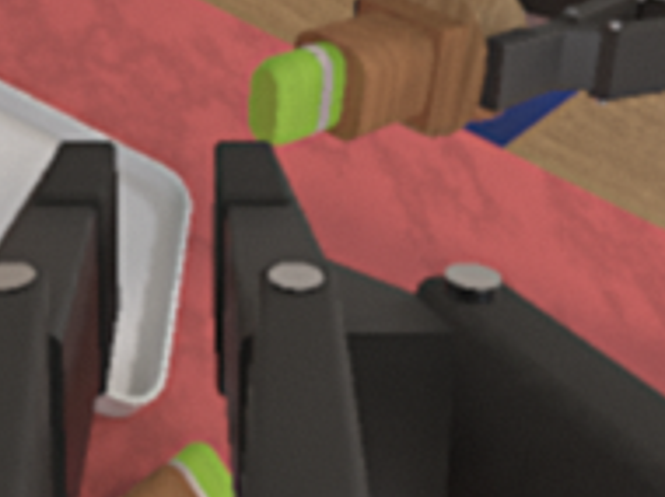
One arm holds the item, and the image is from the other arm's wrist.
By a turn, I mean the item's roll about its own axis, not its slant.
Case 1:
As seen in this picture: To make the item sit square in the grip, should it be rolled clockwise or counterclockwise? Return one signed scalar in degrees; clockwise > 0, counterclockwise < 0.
-5
